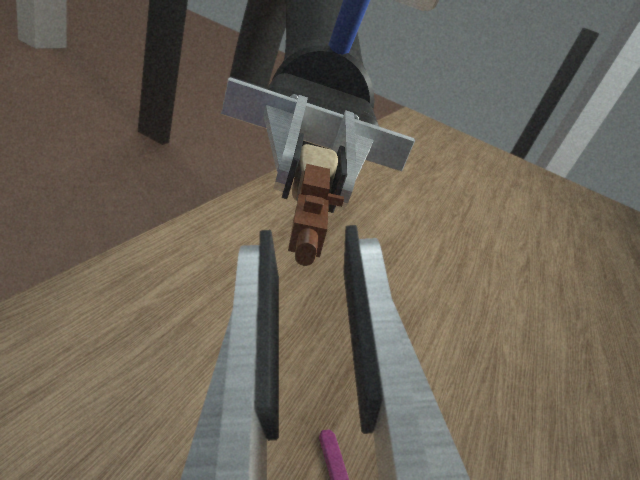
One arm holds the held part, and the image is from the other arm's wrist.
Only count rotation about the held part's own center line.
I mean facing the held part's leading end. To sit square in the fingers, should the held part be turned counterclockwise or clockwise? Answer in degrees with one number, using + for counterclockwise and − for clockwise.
-5
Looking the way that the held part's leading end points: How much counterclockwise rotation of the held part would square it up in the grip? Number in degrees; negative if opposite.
5
